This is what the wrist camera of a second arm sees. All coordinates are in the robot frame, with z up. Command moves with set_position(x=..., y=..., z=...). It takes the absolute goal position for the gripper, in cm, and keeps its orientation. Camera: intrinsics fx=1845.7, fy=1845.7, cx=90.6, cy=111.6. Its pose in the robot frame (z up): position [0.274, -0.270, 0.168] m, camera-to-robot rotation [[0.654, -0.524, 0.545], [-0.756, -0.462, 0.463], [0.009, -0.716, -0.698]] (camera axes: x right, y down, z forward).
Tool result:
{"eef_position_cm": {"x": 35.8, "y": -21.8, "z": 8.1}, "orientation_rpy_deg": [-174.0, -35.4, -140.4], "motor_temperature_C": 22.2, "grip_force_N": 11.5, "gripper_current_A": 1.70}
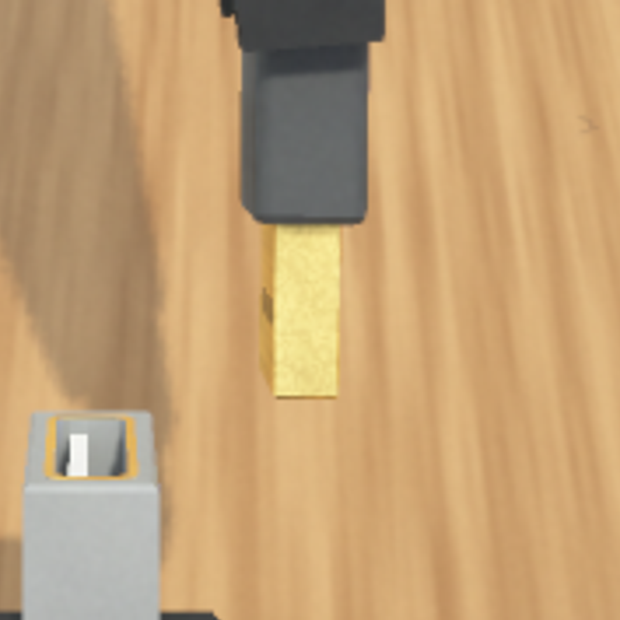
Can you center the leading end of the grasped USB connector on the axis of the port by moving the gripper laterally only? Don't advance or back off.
set_position(x=35.0, y=-20.5, z=7.9)

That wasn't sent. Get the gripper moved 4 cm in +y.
set_position(x=35.8, y=-17.8, z=8.1)
